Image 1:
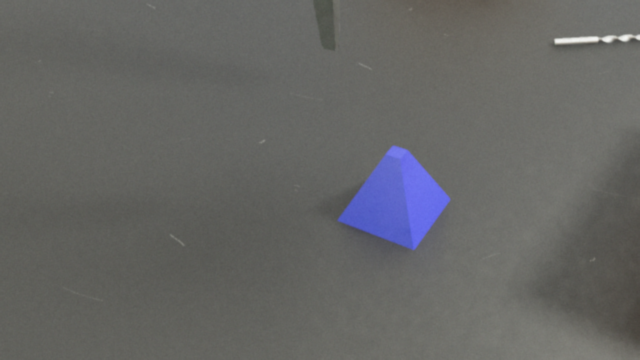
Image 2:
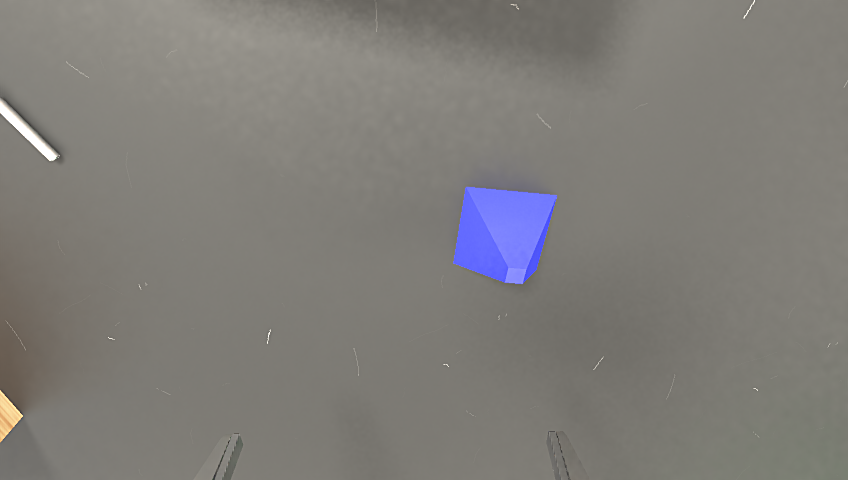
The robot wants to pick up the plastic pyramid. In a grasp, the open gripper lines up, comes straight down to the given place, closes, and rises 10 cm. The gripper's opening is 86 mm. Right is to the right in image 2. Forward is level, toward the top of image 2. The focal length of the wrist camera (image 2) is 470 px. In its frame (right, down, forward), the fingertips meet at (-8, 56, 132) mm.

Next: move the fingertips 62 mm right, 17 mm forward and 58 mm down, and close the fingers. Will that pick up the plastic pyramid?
Yes
